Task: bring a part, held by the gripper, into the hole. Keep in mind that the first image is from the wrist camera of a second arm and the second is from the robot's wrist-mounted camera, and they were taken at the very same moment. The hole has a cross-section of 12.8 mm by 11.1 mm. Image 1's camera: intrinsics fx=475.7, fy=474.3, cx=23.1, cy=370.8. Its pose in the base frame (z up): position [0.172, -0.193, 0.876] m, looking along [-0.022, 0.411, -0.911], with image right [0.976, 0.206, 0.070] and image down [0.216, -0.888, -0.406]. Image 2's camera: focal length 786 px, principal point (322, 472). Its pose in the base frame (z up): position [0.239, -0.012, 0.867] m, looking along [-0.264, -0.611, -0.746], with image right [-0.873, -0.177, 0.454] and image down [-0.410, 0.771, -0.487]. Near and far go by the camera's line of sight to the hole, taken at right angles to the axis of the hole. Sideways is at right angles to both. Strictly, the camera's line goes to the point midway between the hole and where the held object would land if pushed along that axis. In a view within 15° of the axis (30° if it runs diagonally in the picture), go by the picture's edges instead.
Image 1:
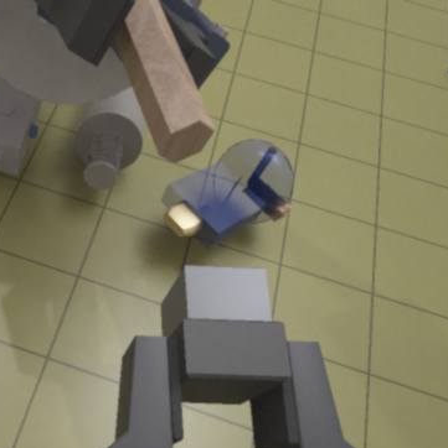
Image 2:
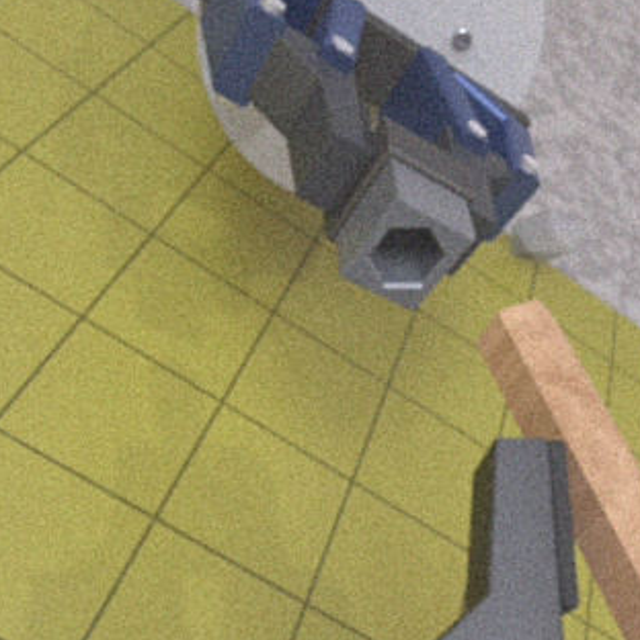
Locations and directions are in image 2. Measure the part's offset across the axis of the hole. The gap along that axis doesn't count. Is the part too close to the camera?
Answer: Yes.
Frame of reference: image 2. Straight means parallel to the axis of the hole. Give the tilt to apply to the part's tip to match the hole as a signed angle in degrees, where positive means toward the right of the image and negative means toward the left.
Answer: +10°
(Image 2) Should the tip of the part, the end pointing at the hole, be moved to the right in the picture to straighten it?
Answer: Yes
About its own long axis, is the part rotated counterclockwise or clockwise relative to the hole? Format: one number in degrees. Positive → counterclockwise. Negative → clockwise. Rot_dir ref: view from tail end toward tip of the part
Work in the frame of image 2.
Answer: 9
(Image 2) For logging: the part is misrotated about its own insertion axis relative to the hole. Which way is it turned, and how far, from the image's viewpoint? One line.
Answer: counterclockwise 9 degrees
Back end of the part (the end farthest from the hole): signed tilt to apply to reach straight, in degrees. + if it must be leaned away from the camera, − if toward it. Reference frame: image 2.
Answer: -12°
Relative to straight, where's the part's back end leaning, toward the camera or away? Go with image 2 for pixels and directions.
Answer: It's leaning away from the camera.
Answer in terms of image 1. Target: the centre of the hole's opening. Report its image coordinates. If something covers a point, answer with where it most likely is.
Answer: (208, 286)
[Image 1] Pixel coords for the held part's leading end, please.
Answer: (186, 143)
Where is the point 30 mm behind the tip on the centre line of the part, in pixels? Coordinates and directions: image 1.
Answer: (143, 40)
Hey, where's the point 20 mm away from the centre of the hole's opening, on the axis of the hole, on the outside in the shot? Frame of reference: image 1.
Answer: (201, 208)
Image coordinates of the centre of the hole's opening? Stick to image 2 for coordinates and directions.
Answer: (406, 258)
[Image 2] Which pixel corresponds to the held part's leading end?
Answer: (513, 328)
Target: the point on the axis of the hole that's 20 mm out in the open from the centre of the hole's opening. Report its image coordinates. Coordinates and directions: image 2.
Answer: (420, 334)
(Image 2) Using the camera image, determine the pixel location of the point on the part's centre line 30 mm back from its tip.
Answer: (608, 503)
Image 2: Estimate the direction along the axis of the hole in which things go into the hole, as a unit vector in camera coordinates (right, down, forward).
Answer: [-0.04, -0.77, 0.64]
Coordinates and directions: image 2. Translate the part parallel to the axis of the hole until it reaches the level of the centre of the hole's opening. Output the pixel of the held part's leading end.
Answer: (482, 222)
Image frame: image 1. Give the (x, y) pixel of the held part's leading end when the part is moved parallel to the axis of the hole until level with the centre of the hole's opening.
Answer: (195, 256)
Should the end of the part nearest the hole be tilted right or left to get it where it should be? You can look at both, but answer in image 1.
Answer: left
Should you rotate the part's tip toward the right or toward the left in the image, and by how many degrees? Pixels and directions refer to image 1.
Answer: Toward the left, 14°
